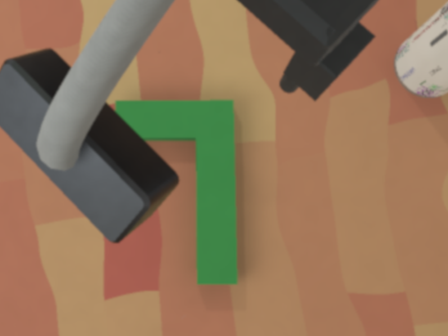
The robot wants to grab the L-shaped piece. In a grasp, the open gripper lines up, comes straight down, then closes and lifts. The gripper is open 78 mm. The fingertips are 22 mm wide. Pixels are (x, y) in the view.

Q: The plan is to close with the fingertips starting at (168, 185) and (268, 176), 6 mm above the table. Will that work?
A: Yes
